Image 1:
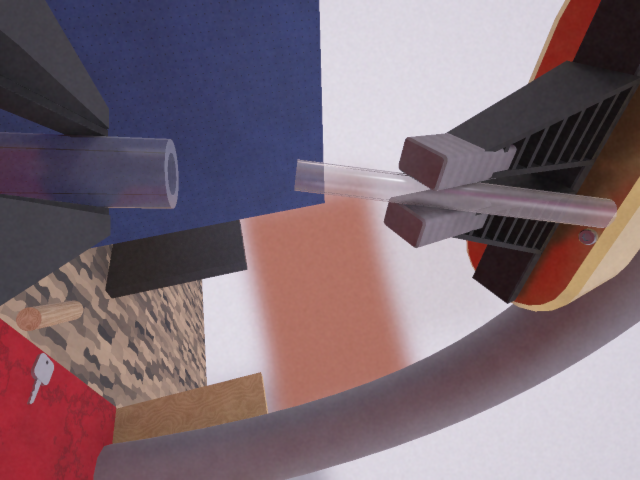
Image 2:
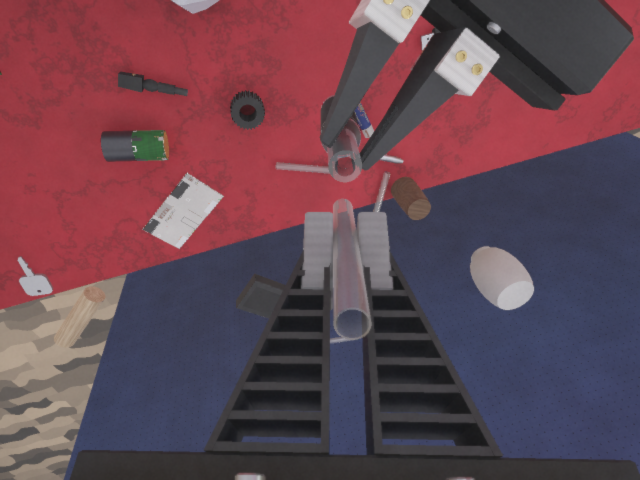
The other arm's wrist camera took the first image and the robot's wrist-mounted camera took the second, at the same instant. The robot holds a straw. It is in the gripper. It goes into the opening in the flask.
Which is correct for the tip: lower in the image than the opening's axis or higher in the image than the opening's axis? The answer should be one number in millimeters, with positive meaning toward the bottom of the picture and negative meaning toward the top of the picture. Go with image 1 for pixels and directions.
-0.4
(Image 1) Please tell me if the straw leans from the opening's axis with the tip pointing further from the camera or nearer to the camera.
further
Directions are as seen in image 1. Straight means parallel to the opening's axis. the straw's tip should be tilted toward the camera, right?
yes
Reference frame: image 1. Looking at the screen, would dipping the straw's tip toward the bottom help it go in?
Yes
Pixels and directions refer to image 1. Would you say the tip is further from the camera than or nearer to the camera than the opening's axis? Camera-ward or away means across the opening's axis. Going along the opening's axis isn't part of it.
further
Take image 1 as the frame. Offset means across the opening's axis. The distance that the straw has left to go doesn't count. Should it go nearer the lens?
Yes
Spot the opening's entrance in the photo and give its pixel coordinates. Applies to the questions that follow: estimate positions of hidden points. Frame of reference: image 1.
(172, 174)
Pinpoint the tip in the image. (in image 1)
(296, 175)
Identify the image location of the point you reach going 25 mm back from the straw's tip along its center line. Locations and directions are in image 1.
(404, 188)
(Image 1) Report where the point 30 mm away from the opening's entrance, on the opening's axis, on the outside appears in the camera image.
(321, 177)
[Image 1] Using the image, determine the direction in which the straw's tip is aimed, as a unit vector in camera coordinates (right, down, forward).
[-0.99, -0.11, -0.06]
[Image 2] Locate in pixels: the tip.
(342, 208)
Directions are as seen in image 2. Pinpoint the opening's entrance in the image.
(345, 166)
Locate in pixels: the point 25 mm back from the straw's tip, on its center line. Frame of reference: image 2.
(344, 232)
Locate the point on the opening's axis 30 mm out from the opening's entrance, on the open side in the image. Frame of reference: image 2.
(350, 198)
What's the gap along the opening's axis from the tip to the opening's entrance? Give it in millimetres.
25.4 mm
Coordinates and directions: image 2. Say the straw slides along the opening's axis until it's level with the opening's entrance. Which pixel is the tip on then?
(339, 180)
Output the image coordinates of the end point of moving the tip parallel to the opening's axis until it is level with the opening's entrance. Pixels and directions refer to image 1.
(177, 172)
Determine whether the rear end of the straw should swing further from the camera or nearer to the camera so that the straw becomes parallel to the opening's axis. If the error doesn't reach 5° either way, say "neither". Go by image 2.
further
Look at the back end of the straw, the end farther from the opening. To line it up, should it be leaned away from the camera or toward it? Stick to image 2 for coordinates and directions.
Away
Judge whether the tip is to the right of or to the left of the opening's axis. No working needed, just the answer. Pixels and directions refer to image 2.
left
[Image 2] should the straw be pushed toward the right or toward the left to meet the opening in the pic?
toward the right
